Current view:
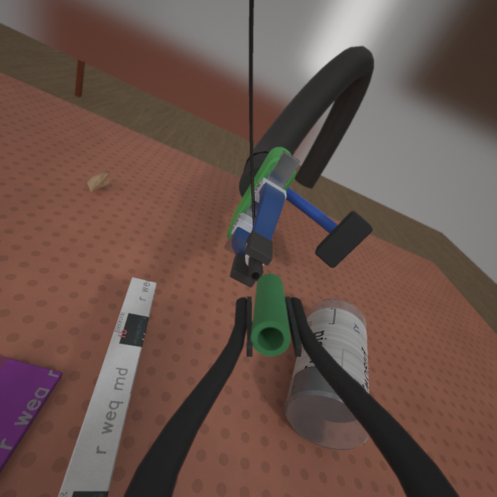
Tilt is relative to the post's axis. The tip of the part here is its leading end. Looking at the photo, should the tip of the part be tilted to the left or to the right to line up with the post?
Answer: To the left.
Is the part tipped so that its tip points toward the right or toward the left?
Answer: Its tip points toward the right.
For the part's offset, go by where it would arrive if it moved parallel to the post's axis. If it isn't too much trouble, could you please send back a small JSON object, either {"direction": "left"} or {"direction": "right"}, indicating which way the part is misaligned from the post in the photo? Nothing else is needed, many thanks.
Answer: {"direction": "right"}
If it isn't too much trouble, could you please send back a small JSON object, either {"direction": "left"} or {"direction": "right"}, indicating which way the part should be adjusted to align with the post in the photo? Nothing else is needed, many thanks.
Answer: {"direction": "left"}
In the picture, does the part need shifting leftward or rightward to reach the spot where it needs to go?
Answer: It needs shifting leftward.
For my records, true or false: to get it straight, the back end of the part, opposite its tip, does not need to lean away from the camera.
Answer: False
